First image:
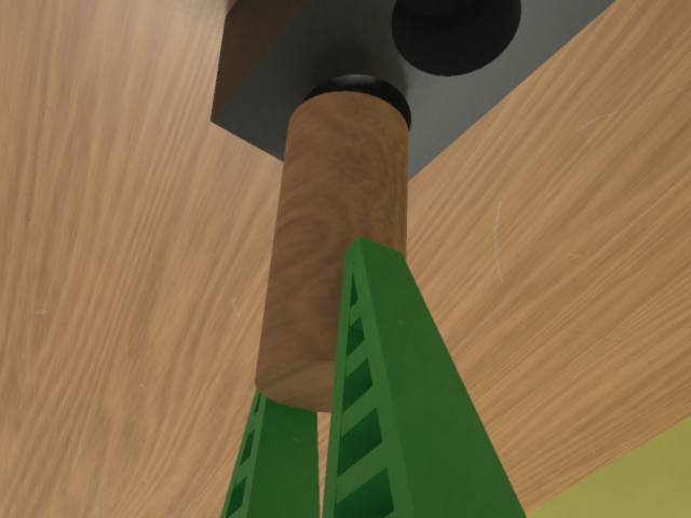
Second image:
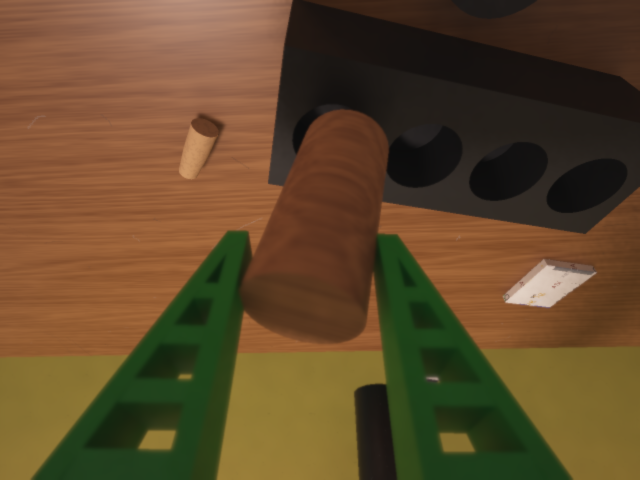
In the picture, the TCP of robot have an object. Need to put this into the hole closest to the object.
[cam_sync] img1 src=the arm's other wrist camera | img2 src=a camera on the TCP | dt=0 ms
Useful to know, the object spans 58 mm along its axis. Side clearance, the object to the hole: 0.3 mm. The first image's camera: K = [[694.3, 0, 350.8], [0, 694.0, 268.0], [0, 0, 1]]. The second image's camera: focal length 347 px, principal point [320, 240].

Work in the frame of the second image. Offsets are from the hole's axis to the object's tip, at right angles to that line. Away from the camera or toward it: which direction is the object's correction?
Away from the camera.
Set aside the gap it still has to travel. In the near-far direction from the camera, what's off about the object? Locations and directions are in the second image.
It's too near the camera.
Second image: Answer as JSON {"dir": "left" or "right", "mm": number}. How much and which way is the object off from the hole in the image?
{"dir": "right", "mm": 4.3}
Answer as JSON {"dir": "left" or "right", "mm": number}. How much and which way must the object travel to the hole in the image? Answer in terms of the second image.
{"dir": "left", "mm": 4.3}
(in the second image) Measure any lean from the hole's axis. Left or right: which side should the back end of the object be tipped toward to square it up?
Right
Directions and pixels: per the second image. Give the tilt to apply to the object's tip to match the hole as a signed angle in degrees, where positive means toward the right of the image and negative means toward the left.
-11°
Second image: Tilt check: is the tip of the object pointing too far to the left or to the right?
right
